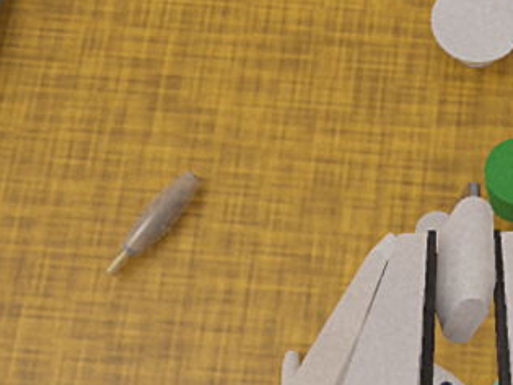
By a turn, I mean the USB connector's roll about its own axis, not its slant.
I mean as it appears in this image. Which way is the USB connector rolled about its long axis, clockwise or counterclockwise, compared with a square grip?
Clockwise

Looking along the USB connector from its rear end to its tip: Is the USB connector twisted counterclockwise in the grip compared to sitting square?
No

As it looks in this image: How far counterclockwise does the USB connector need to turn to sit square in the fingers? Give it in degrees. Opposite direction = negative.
29.6

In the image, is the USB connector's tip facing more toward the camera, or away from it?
Away
